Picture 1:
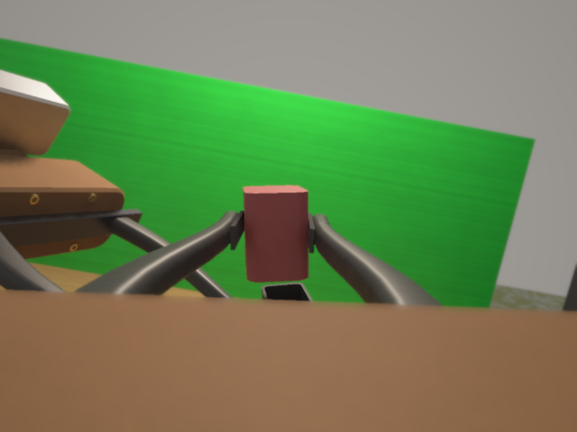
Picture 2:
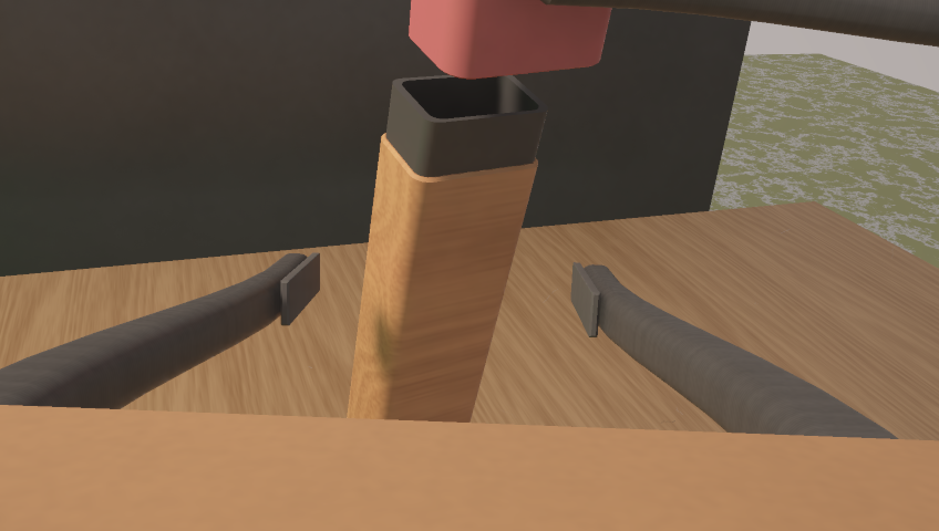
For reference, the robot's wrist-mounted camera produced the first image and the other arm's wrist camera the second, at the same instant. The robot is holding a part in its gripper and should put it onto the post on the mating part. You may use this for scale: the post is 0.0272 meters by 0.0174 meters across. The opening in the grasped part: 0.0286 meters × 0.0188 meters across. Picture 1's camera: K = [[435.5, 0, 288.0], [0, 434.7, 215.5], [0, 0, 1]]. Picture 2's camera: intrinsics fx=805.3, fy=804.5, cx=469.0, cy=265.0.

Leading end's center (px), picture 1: (275, 269)
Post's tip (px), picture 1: (286, 295)
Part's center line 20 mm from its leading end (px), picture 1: (274, 217)
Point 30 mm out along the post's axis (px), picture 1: (284, 220)
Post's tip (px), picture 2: (471, 95)
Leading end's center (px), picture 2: (504, 47)
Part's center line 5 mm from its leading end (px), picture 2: (508, 20)
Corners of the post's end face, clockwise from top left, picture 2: (388, 79), (507, 70), (553, 111), (428, 123)
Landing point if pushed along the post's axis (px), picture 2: (492, 105)
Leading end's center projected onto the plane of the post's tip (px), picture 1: (276, 298)

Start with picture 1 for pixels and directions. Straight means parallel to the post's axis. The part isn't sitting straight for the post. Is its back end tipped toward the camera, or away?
Away

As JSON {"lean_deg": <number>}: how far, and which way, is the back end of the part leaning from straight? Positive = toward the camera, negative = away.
{"lean_deg": -3}

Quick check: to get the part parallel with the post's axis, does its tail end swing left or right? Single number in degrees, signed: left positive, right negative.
1

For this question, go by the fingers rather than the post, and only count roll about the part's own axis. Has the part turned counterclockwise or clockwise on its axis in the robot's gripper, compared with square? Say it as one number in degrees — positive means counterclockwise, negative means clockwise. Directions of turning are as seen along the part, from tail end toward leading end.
7

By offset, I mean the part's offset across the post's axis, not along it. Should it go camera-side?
No.

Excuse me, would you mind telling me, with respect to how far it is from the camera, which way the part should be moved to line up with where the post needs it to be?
Farther from the camera

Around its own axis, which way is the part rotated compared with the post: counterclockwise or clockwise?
Clockwise
